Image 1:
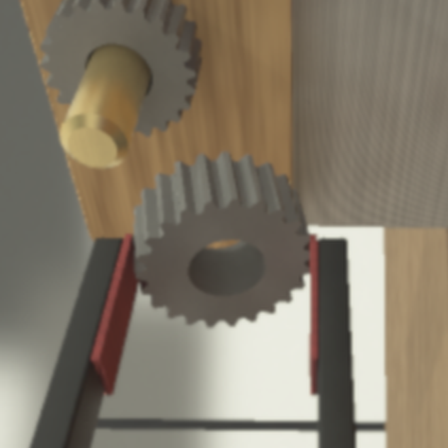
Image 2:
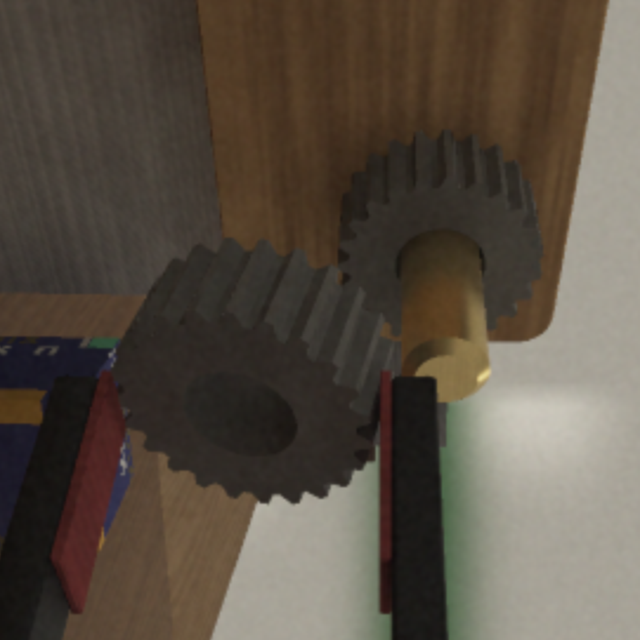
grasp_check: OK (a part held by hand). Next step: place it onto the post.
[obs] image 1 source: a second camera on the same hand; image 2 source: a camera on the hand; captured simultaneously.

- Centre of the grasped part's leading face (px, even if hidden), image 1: (219, 221)
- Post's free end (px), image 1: (92, 147)
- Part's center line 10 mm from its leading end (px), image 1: (225, 255)
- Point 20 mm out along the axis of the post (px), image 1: (67, 216)
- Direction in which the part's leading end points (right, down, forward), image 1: [-0.21, -0.71, 0.67]
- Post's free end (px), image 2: (446, 379)
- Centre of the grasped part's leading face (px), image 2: (271, 342)
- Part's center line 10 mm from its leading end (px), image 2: (248, 394)
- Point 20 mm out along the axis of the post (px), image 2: (451, 483)
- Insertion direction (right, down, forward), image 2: [0.00, -0.73, 0.68]
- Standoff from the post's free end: 7 mm
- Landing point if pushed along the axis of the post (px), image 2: (274, 310)
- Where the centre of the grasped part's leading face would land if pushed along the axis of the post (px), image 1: (222, 199)

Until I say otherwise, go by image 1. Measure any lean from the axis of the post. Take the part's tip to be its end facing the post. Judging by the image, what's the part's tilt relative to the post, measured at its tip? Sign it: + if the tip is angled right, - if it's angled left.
-11°

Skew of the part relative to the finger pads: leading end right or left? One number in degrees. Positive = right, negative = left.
-12

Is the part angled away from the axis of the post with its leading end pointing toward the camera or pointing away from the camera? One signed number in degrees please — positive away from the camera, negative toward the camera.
+4

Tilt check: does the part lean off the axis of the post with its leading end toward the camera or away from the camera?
Away

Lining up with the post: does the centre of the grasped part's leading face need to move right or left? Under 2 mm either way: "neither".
Left

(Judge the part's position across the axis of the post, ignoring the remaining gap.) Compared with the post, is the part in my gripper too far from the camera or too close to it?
It's too far from the camera.
